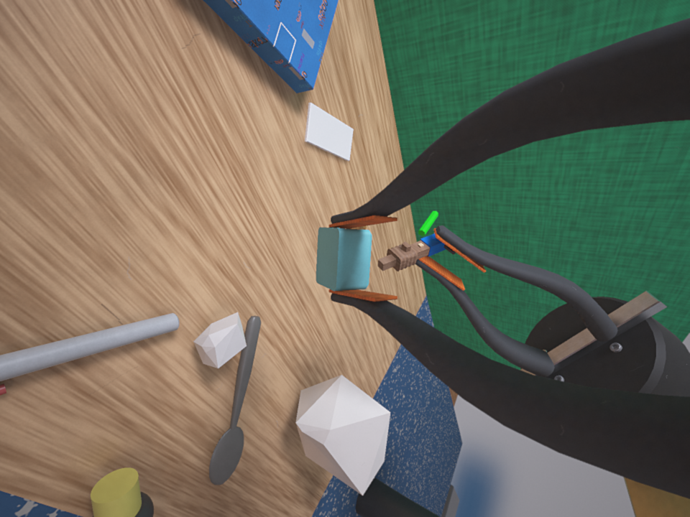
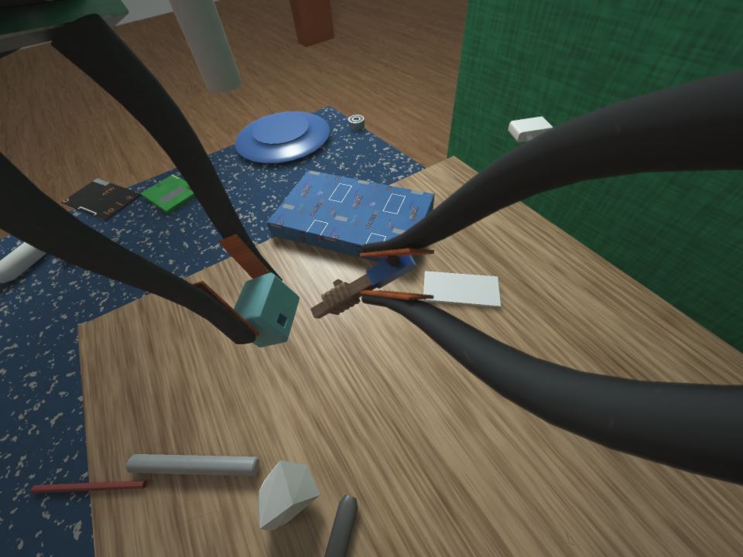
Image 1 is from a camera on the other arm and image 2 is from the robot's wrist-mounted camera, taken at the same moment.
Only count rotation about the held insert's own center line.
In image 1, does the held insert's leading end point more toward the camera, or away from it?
Toward

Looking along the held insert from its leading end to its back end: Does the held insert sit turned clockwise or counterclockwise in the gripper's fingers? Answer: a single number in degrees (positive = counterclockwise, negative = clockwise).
13

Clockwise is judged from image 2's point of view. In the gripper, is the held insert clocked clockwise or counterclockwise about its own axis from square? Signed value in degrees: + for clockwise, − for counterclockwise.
13
